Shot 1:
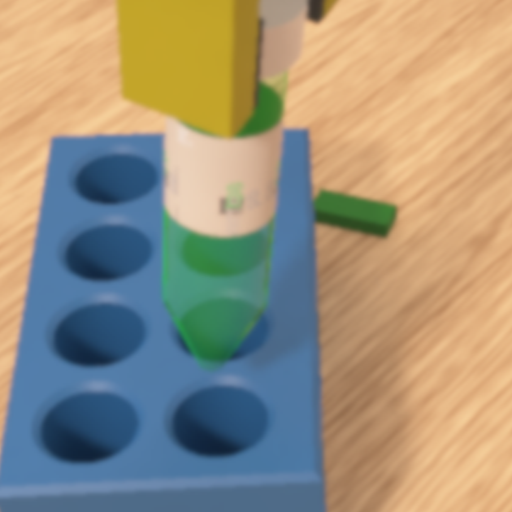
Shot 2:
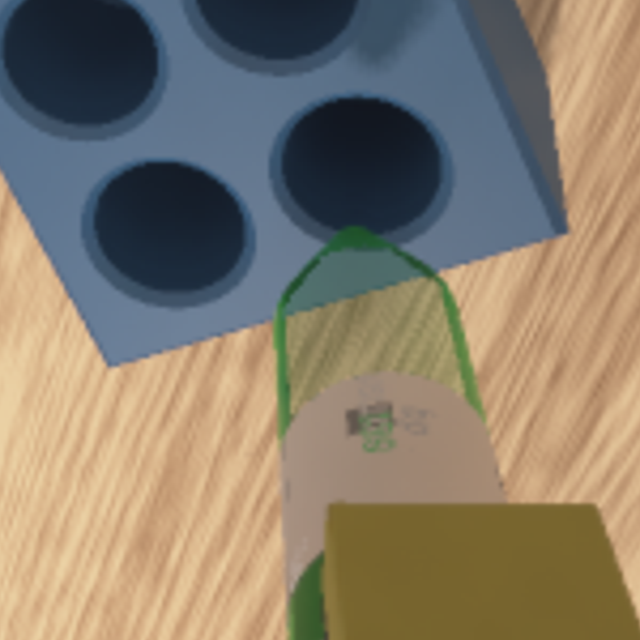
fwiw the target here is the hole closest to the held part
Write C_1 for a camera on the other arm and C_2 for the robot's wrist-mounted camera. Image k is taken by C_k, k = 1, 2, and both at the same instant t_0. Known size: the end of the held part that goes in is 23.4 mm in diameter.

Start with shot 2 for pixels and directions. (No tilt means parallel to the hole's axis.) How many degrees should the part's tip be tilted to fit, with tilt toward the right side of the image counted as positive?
6°
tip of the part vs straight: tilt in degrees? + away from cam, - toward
+5°
